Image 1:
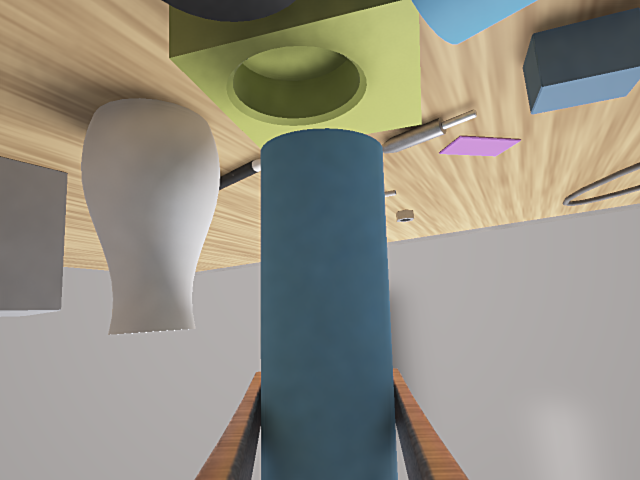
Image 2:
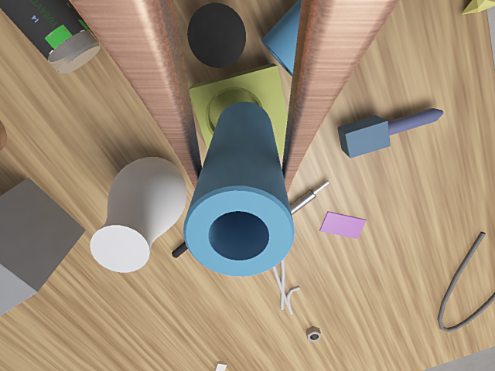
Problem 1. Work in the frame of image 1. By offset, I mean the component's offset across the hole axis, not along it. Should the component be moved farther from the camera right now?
No
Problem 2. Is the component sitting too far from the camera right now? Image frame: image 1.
Yes
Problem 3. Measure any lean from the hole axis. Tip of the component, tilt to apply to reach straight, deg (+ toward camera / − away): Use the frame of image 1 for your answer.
-2°
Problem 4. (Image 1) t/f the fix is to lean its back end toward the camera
true
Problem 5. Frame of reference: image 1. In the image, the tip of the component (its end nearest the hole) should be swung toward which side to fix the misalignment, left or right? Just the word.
left
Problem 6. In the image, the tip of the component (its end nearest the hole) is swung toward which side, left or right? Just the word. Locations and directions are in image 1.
right
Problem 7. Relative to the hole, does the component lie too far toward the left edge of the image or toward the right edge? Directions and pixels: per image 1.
It lies too far toward the right edge.
